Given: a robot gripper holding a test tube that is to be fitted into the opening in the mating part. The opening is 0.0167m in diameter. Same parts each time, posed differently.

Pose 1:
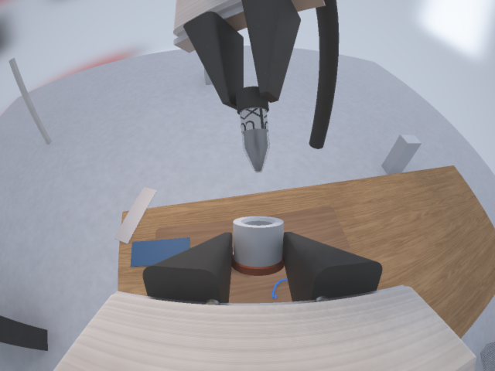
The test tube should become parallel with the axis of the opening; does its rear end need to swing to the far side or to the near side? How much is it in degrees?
near side, 2.1°
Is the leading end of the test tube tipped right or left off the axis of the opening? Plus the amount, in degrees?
right, 4.6°

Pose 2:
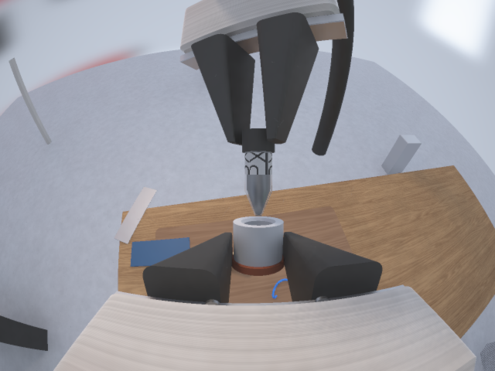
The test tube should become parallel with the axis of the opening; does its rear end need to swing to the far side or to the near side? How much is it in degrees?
0.0°
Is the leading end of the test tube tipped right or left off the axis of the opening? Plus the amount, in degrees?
0.0°

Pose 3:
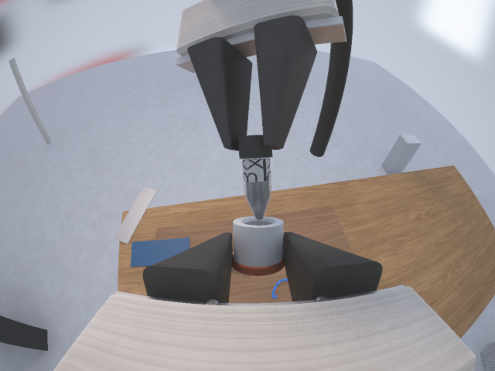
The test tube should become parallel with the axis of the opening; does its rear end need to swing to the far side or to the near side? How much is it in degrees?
far side, 4.7°
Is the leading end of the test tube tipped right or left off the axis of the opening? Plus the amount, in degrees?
right, 3.2°

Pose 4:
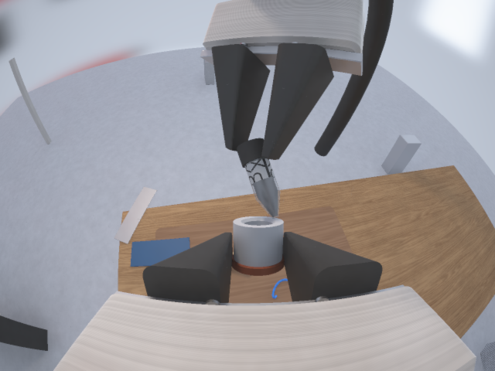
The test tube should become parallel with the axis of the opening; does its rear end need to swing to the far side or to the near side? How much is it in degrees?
near side, 10.0°
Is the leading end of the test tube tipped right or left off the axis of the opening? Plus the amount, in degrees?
right, 19.3°

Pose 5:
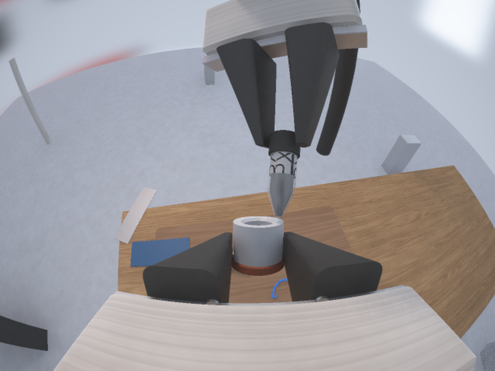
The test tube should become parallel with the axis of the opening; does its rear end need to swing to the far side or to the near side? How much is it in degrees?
near side, 14.1°
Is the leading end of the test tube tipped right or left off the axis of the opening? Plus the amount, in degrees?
left, 5.5°

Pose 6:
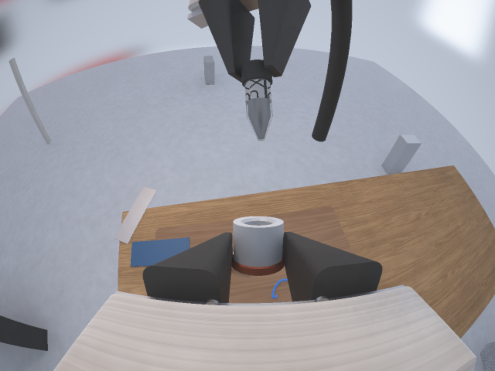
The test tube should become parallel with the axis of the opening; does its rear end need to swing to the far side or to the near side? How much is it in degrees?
near side, 1.1°
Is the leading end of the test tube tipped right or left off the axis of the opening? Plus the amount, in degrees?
right, 3.0°

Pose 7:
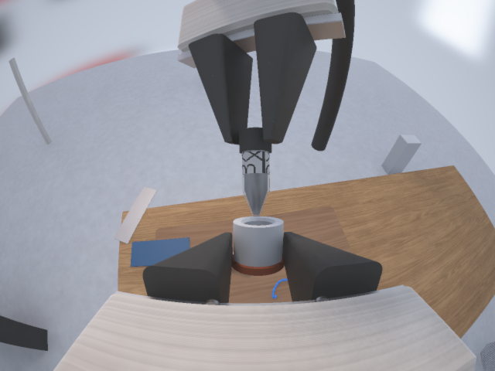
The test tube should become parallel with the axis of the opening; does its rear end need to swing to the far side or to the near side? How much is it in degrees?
near side, 4.8°
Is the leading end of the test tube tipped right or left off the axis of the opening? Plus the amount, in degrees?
right, 0.6°

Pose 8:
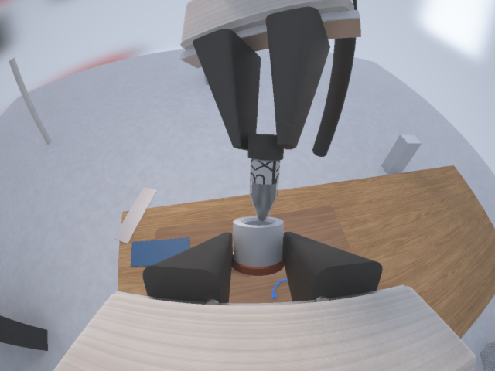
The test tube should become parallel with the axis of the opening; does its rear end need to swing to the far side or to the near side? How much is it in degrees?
far side, 11.3°
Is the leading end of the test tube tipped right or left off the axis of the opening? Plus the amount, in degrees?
left, 2.7°
